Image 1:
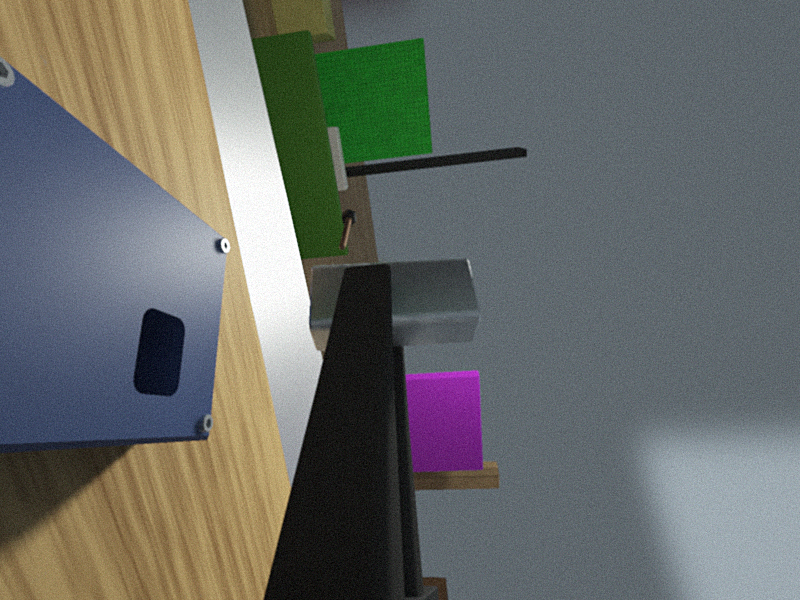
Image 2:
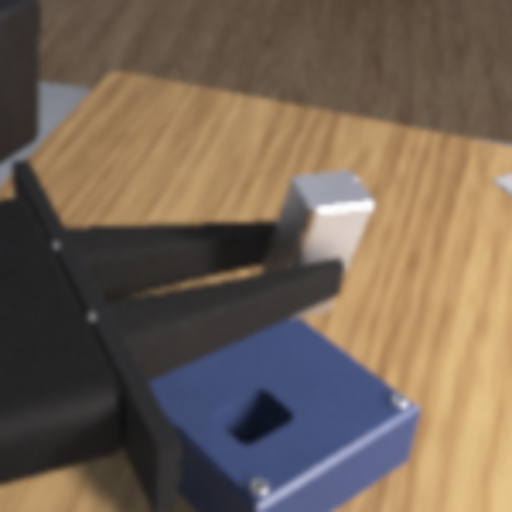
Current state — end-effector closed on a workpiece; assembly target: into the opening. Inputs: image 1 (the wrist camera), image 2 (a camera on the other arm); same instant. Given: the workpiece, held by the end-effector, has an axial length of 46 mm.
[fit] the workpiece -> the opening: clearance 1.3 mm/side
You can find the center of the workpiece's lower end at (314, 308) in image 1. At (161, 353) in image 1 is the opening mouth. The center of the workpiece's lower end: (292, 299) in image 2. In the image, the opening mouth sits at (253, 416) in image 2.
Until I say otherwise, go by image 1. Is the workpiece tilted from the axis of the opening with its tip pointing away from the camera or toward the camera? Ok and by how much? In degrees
Toward, 10°

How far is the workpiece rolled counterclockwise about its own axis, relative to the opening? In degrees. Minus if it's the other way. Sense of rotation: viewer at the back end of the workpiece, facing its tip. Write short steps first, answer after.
Across its tip, its midline runs from (312, 339) to (315, 280)
Matched to the opening, that would run from (314, 343) to (313, 275)
So it's rolled about 16° clockwise
Final answer: -16

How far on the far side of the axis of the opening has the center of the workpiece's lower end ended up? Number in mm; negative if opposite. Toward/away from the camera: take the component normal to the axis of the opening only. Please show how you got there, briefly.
Image 1: tip at (314, 308), opening at (161, 353)
Image 2: tip at (292, 299), opening at (253, 416)
Let g be the gap along the axis, d the offset away from image 1's camera, and s the offset downward in image 1
s ≈ -9.8 mm
In image 1 it looks 38.3 mm out along the axis: 0.79 g + 0.61 d + 0.03 s = 38.3
In image 2 it looks 7.5 mm across the axis (right is positive): 0.89 d - 0.47 s = 7.5
Solving: g = 46.3 mm, d = 3.3 mm
Final answer: 3.3

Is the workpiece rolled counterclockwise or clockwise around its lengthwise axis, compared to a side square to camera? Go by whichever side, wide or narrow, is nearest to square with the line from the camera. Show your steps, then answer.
Across its tip, its midline runs from (312, 339) to (315, 280)
Square to the camera, that would run from (315, 343) to (312, 273)
So it's rolled about 33° clockwise
Final answer: Clockwise
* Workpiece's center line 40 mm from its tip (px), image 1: (450, 301)
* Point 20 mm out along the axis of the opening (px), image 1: (225, 348)
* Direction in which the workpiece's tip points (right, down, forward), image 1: [-1.00, 0.05, -0.06]
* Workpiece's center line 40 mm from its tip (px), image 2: (327, 205)
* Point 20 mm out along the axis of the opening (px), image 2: (259, 372)
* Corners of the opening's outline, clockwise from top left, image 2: (208, 414), (261, 385), (299, 417), (245, 448)
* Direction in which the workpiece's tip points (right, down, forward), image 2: [-0.17, 0.76, 0.63]
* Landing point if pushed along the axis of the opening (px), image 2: (277, 404)
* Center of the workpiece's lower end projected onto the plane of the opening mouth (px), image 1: (167, 319)

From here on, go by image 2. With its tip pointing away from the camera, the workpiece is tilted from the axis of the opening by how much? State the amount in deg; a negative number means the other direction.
5

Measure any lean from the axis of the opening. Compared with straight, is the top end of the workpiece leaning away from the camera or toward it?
Toward
